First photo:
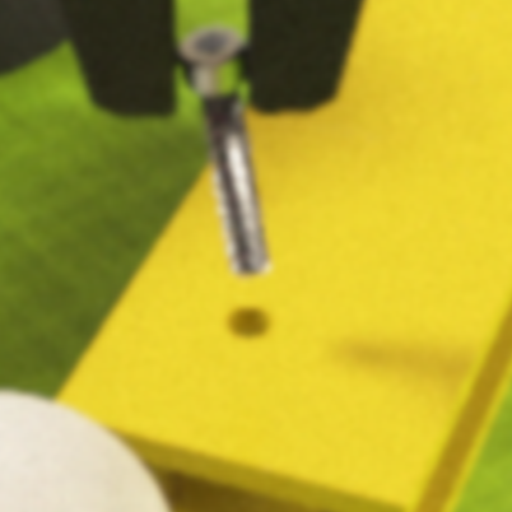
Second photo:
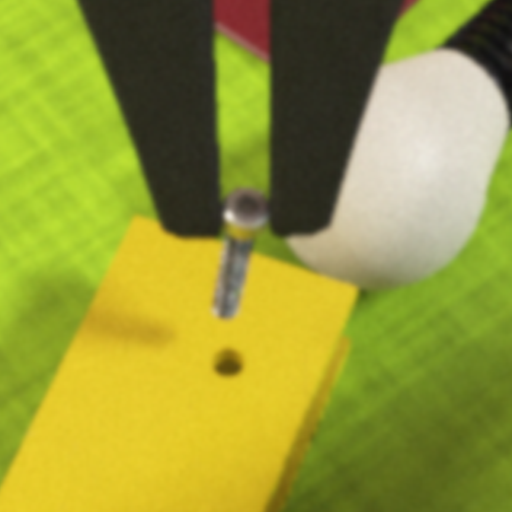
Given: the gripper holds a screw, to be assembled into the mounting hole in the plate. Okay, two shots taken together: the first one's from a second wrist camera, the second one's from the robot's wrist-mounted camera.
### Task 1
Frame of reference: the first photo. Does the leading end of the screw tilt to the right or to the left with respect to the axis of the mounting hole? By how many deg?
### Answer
right, 8°
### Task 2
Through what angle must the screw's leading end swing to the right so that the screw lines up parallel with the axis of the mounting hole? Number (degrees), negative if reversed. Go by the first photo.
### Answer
-8
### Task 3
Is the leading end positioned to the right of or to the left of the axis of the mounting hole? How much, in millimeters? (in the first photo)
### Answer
right, 0.1 mm
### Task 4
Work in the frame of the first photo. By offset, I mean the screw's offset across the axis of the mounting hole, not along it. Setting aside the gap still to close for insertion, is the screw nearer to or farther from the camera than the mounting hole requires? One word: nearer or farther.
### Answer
nearer
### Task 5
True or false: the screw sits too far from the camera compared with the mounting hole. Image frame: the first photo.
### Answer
False
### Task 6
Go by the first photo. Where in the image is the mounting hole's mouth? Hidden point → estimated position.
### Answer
(249, 322)
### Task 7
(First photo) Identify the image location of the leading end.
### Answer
(250, 265)
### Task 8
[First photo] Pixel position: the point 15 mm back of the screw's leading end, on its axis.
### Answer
(220, 94)
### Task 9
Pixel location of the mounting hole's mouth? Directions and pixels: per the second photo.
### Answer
(227, 362)
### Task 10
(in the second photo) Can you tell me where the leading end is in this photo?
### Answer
(225, 308)
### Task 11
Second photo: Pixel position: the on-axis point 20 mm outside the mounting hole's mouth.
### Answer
(223, 263)
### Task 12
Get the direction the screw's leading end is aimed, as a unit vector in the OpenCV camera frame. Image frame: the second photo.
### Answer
[-0.12, 0.33, 0.94]
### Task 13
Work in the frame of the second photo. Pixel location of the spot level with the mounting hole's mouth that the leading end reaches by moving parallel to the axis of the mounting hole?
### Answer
(226, 343)
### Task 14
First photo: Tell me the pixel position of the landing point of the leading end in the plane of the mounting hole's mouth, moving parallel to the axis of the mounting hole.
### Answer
(251, 343)
